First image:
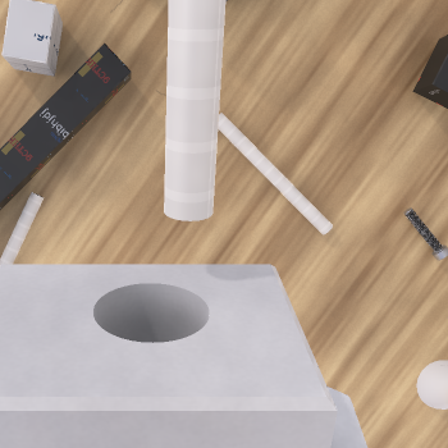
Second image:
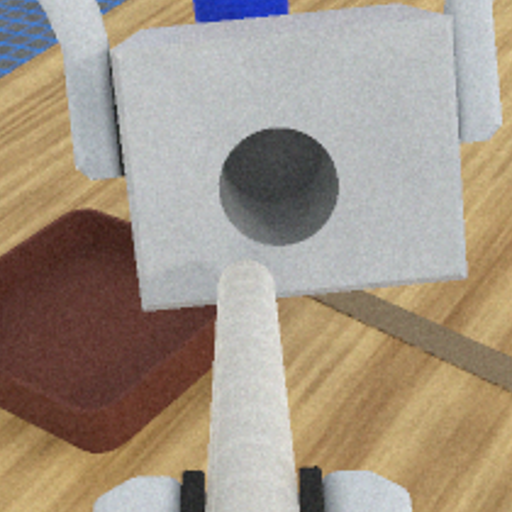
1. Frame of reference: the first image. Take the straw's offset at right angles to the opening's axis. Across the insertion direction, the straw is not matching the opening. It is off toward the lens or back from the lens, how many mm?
Back from the lens, 10.3 mm.

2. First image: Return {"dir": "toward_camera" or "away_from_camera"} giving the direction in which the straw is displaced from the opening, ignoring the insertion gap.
{"dir": "away_from_camera"}

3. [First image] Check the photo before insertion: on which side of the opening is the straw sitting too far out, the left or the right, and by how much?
The right, 4.6 mm

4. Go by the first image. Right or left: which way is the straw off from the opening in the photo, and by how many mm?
Right, 4.6 mm
